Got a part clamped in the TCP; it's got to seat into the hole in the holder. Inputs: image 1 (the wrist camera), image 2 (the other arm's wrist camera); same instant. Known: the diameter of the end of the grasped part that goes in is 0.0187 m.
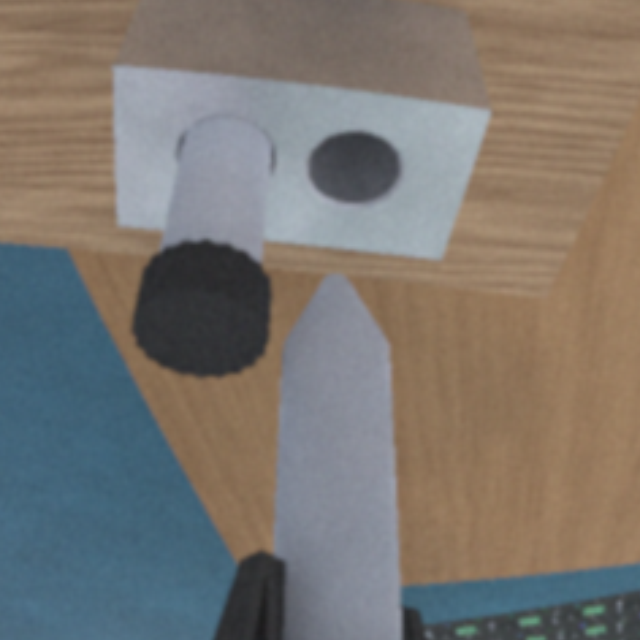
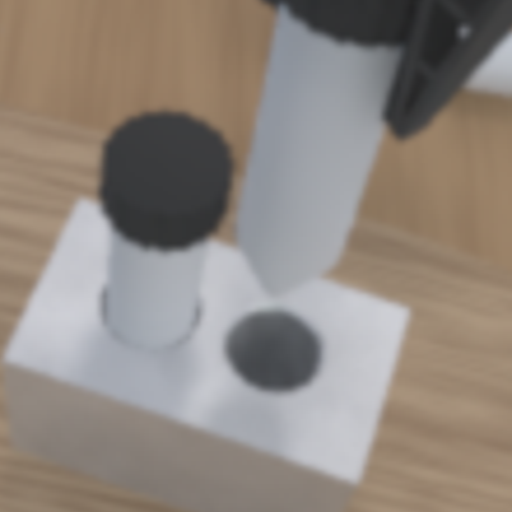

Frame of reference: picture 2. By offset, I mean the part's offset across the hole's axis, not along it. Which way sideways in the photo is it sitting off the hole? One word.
left
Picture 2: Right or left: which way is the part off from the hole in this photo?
It's off to the left.
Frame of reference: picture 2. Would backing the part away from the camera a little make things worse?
No
